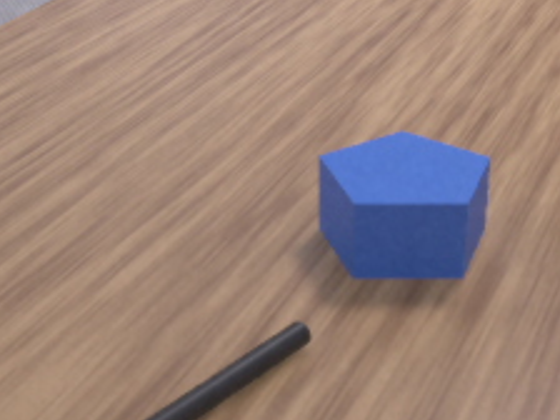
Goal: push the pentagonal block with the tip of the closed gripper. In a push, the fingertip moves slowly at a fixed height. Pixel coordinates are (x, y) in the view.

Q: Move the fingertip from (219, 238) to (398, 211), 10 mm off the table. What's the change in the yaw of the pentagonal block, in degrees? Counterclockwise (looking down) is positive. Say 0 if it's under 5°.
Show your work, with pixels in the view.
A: In the view, it goes mostly right.
The center of mass is at (405, 205). Projected to the push's height, it's at (405, 210).
The push's line passes through the center of mass.
Pushing right, through the center of mass, slides it with almost no turn.
Answer: 0
